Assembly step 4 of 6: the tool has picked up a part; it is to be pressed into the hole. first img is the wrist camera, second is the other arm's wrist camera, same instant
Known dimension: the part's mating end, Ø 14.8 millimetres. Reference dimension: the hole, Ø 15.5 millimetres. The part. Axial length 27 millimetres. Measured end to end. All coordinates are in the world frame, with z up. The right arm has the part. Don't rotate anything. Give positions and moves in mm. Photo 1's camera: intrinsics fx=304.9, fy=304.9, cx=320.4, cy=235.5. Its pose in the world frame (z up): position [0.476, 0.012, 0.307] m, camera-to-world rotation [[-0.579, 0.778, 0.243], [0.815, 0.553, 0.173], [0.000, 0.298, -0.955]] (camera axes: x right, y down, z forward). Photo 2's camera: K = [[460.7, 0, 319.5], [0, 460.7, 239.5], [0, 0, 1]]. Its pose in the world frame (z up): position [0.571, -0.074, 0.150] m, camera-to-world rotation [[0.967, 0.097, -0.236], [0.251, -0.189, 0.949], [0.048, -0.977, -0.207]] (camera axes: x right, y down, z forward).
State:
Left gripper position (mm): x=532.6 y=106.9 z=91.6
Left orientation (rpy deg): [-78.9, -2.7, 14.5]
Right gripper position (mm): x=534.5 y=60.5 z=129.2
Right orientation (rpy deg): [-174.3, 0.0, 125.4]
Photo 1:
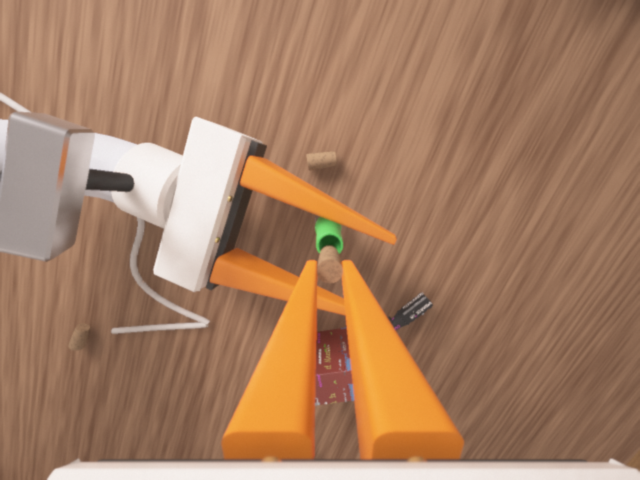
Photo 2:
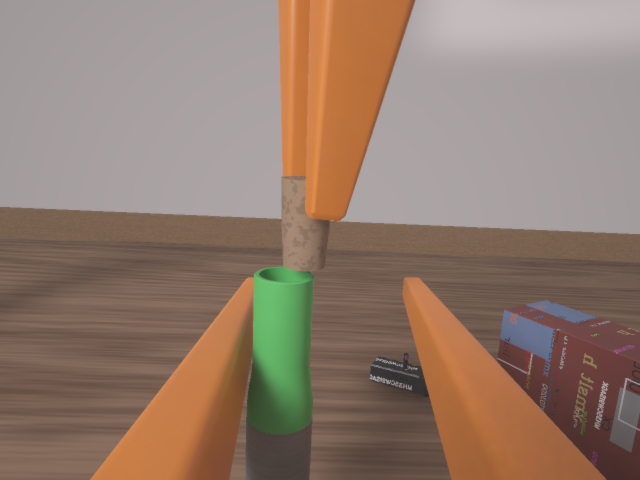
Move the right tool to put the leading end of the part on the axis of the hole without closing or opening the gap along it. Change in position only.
x=-5.2 y=-3.3 z=0.0

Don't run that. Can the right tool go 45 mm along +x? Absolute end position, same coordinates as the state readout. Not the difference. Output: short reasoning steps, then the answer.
Now at x=534.5 y=60.5 z=129.2
Move by x=45.0 y=0.0 z=0.0
x: 534.5 + 45.0 = 579.5
y: 60.5 + 0.0 = 60.5
z: 129.2 + 0.0 = 129.2
Answer: x=579.5 y=60.5 z=129.2
